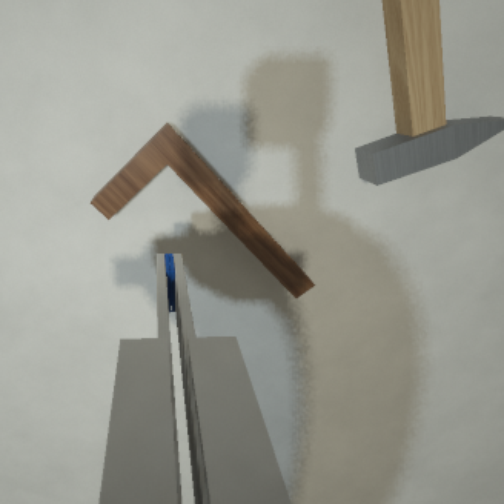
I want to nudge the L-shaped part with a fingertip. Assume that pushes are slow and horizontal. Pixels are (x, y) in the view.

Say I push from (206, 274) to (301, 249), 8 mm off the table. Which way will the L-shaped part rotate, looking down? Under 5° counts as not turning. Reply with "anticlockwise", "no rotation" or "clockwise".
anticlockwise

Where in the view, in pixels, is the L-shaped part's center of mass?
(209, 207)

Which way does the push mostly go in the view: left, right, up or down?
right
